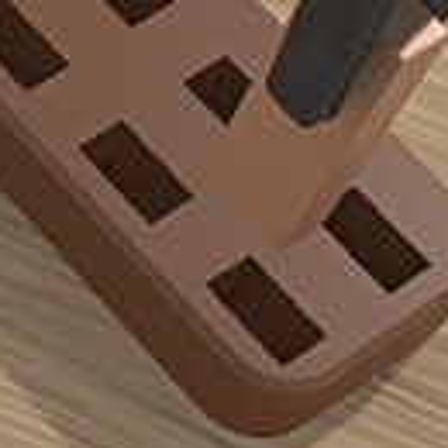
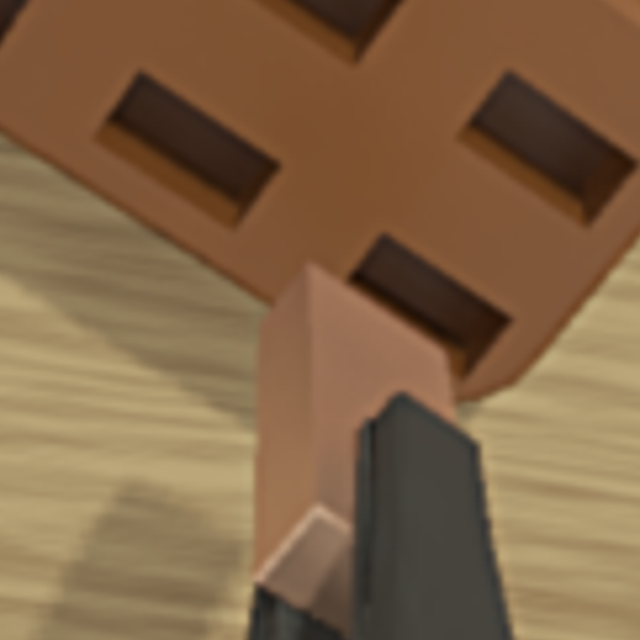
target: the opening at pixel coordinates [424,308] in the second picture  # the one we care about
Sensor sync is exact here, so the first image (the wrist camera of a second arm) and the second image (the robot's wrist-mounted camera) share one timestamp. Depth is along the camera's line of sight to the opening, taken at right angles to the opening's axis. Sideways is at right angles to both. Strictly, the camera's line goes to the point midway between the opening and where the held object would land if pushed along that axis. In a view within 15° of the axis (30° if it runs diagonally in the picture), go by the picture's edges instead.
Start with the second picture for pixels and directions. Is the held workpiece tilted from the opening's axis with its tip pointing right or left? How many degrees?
3° left

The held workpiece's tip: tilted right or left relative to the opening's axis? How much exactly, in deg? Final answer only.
3° left

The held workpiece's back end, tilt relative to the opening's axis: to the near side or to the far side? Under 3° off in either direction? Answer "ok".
ok

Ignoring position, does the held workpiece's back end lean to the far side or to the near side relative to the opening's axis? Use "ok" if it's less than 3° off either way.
ok

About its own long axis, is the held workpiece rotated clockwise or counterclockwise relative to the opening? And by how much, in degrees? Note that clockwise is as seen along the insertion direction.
2° clockwise

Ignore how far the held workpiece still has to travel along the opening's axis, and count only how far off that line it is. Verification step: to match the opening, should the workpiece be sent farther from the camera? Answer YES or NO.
YES

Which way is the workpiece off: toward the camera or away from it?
Toward the camera, 5.2 mm.
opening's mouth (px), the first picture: (265, 310)
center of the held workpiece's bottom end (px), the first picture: (260, 200)
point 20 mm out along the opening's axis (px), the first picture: (306, 238)
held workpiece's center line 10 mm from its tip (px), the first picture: (284, 161)
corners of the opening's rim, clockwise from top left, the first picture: (204, 284), (249, 254), (328, 336), (282, 368)
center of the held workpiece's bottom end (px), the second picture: (352, 336)
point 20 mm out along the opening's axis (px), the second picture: (427, 393)
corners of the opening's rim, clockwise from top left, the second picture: (382, 230), (515, 319), (463, 382), (332, 296)
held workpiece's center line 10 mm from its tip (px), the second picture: (355, 384)
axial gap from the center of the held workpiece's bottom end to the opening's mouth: 18.4 mm
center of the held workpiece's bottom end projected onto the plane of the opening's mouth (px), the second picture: (355, 262)
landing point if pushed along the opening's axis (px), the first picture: (225, 267)

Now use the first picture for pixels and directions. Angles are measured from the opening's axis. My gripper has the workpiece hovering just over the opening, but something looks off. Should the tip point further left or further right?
Further right.

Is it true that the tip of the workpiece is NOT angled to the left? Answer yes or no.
no
